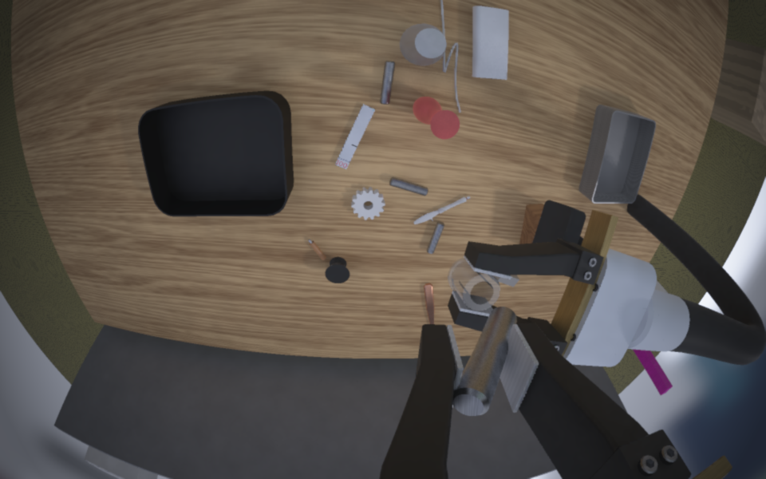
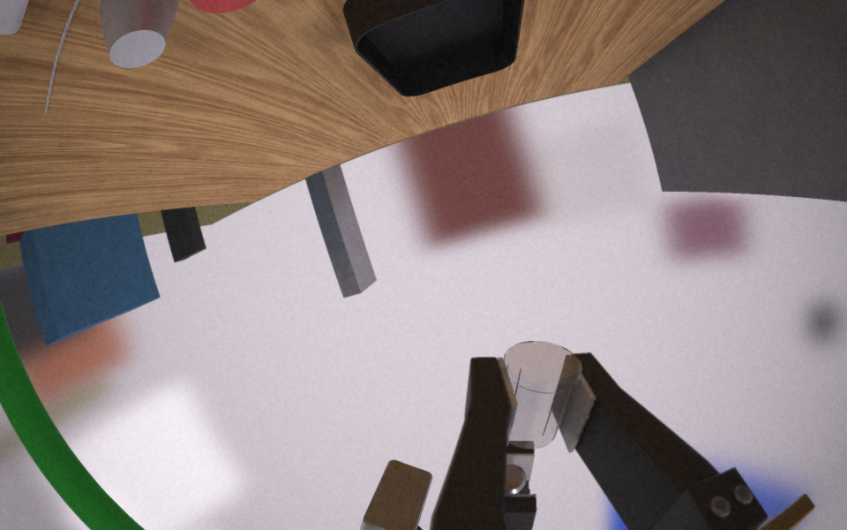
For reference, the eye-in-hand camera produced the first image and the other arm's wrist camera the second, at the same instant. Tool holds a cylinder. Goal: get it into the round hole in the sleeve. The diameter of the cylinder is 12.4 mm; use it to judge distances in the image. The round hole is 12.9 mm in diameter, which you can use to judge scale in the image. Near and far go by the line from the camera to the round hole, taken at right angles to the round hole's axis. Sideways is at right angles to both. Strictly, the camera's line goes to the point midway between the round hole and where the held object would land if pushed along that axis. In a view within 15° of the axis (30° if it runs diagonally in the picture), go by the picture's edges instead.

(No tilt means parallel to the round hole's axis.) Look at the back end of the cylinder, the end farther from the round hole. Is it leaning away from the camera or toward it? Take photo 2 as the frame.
Away
